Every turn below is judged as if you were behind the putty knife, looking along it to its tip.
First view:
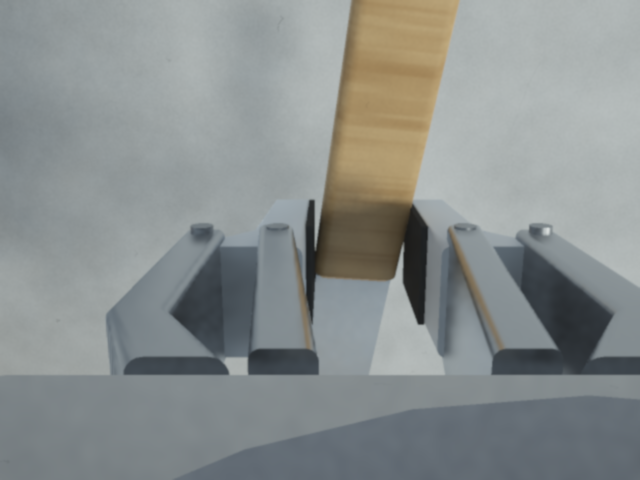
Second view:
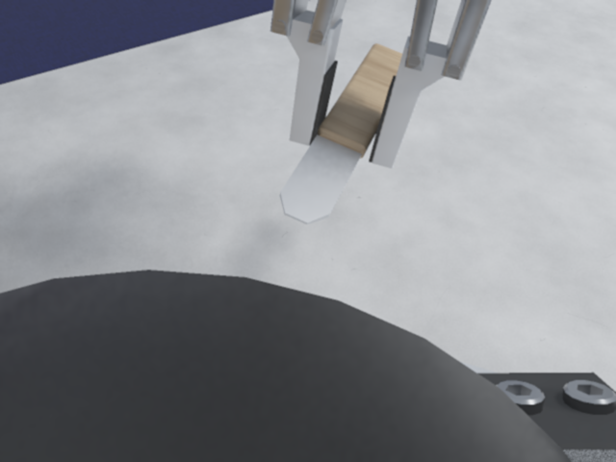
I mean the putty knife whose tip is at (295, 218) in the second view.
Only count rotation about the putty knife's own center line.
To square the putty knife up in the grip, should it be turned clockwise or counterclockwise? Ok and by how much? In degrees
clockwise, 4°
